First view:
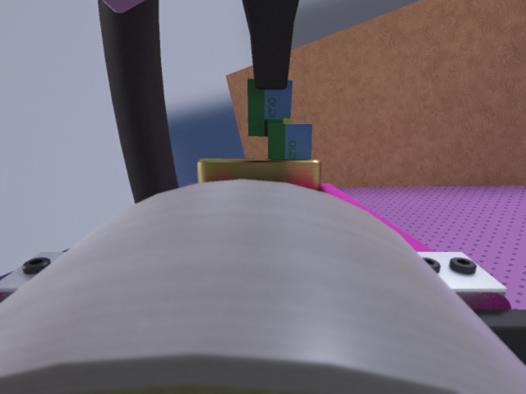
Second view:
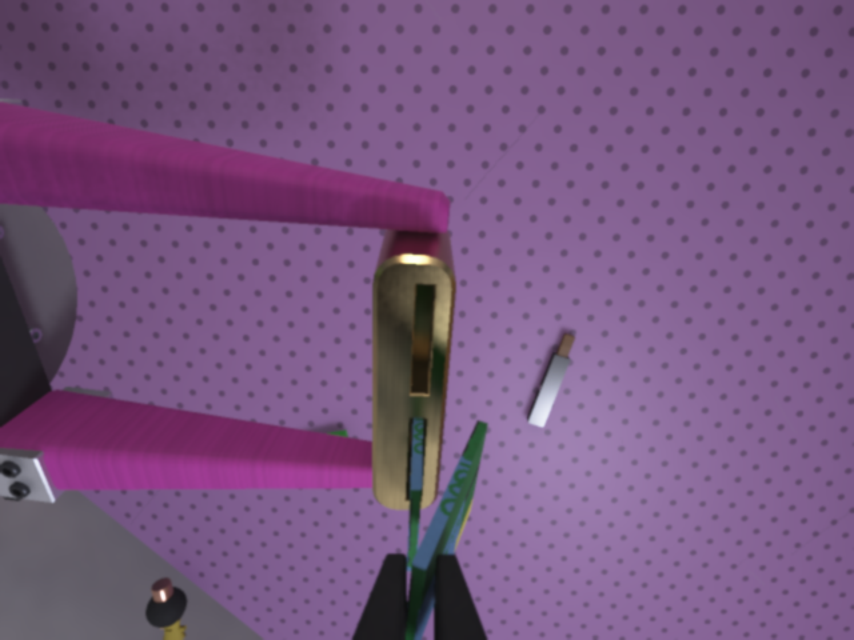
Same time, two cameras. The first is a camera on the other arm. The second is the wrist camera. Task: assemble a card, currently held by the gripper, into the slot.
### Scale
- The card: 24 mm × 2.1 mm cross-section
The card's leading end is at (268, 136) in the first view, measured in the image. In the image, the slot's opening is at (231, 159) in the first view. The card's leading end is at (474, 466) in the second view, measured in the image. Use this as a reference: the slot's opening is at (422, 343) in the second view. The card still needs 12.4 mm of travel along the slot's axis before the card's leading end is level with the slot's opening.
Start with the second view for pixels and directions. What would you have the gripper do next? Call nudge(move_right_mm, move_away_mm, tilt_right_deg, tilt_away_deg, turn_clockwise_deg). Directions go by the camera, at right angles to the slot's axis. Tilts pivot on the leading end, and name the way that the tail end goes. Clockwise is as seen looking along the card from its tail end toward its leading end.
nudge(-8.9, -22.0, 21, 2, -3)

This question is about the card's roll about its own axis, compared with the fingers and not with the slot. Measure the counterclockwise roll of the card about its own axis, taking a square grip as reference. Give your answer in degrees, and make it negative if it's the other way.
-5

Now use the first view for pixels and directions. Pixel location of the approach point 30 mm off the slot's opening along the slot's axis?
(230, 103)

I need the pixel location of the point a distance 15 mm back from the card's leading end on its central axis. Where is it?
(269, 110)

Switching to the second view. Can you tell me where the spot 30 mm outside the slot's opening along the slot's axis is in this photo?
(420, 447)

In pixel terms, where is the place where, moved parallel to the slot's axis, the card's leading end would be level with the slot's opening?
(469, 425)

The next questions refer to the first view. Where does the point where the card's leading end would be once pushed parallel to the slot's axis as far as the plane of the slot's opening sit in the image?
(268, 157)
